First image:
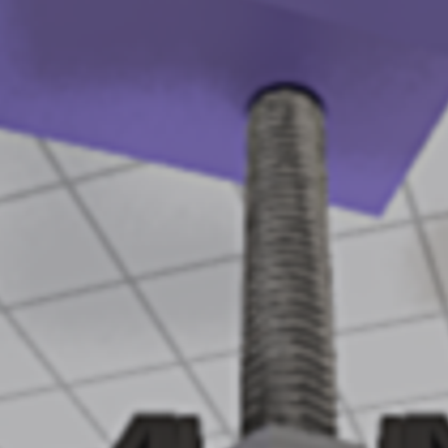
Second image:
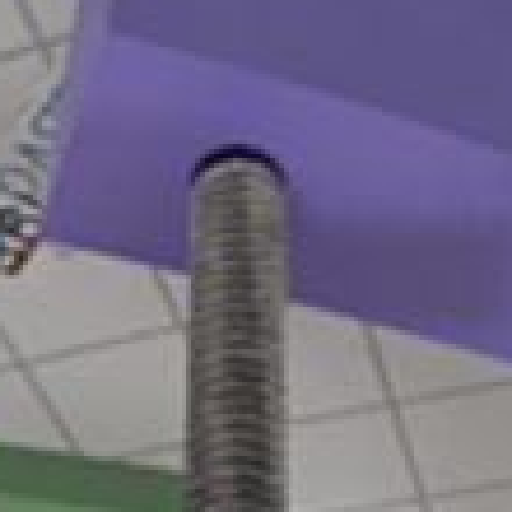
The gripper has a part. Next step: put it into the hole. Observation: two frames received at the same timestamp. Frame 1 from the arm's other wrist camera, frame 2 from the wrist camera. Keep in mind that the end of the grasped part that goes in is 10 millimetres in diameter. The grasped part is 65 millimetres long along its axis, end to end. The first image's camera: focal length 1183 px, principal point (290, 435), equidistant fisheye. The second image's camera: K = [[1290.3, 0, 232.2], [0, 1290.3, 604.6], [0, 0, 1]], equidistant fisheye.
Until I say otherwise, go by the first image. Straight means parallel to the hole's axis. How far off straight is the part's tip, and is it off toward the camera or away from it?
7°, away from the camera

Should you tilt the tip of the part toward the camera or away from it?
toward

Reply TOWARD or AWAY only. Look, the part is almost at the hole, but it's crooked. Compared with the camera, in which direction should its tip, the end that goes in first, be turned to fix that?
TOWARD
